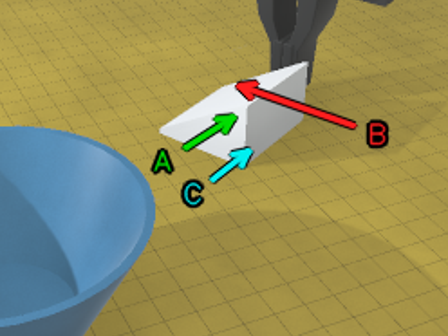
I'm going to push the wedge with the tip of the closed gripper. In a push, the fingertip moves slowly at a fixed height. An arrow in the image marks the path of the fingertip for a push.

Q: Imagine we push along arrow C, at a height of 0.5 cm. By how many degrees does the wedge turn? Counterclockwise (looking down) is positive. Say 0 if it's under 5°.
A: 14
